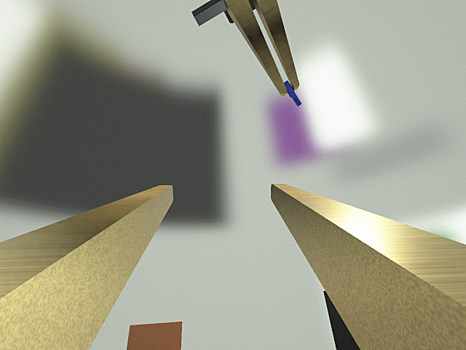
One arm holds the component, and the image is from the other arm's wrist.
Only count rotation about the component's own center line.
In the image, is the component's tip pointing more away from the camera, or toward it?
toward

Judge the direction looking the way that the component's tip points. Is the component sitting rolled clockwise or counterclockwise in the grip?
clockwise
